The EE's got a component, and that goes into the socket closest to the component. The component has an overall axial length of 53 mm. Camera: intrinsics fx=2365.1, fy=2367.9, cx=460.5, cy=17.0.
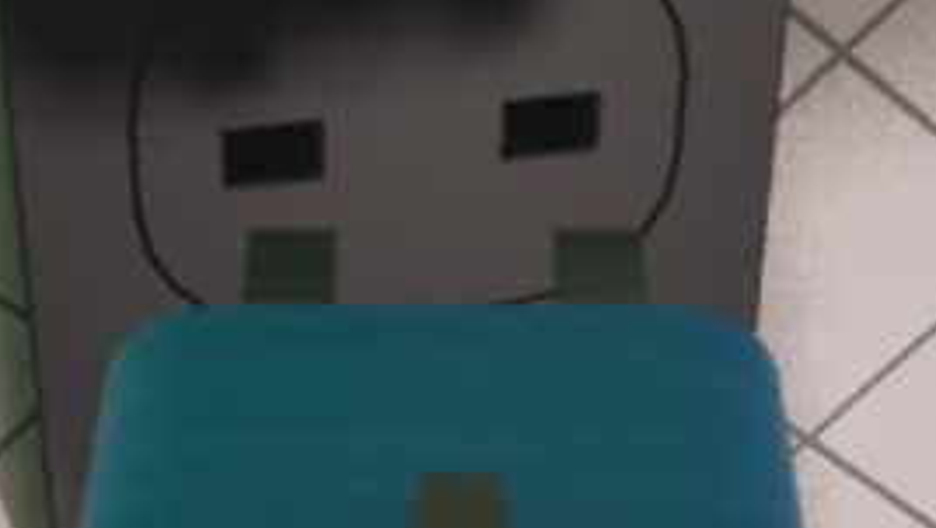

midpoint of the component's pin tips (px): [445, 246]
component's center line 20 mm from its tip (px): [443, 441]
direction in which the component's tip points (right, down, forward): [0.00, -0.56, 0.83]
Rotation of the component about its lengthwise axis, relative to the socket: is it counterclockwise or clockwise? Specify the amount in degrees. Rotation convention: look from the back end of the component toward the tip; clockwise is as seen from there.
counterclockwise, 1 degree
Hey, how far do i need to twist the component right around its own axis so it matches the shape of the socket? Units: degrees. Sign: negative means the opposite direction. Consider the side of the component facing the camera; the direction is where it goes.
1
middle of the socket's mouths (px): [413, 140]
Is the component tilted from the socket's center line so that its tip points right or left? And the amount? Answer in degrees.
right, 12 degrees
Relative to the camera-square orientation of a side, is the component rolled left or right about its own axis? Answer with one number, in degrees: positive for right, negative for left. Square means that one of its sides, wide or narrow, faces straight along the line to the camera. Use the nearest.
-1
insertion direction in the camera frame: [-0.20, -0.52, 0.83]
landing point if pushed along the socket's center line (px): [410, 137]
